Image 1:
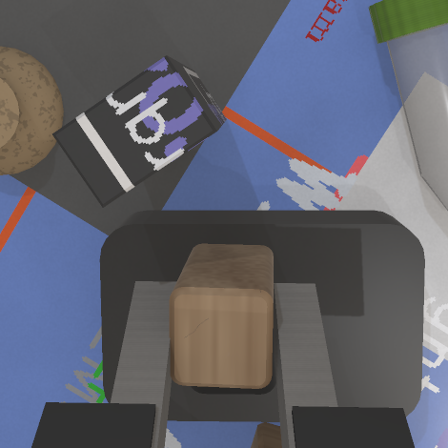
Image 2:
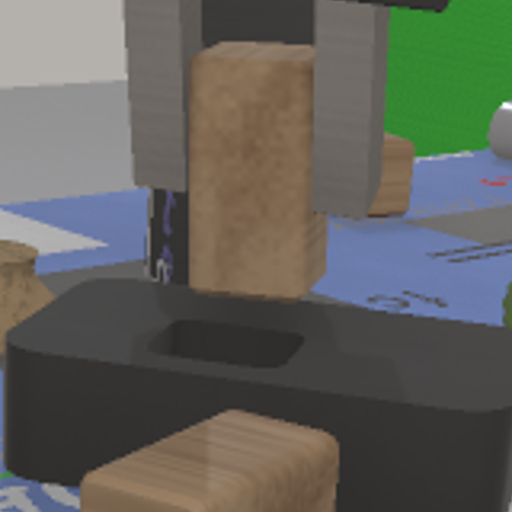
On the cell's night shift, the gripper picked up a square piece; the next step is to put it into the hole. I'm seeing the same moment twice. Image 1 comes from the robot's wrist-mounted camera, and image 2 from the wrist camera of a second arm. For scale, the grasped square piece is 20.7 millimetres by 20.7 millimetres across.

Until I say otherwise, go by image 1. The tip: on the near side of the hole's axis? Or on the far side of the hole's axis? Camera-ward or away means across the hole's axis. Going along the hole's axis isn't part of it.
near side
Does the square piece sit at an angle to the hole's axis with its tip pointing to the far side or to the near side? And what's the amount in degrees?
2 deg to the near side
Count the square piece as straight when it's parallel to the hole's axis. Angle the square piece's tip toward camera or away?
away
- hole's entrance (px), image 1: x=232, y=351
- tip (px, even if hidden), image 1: x=231, y=283
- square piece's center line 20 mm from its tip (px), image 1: x=226, y=309
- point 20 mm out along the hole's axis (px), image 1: x=230, y=382
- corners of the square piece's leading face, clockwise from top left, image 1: x=196, y=246, x=268, y=248, x=267, y=319, x=195, y=316
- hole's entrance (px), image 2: x=226, y=343
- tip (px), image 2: x=258, y=285
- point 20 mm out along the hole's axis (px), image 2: x=234, y=221
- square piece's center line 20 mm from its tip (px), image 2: x=260, y=167
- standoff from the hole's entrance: 5.3 mm
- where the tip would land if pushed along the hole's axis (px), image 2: x=256, y=315
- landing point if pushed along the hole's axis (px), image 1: x=232, y=277
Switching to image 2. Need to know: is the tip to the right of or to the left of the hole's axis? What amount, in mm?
4.7 mm right
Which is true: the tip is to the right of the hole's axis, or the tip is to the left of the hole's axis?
right
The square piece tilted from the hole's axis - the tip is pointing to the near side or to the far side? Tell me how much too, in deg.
1 deg to the far side
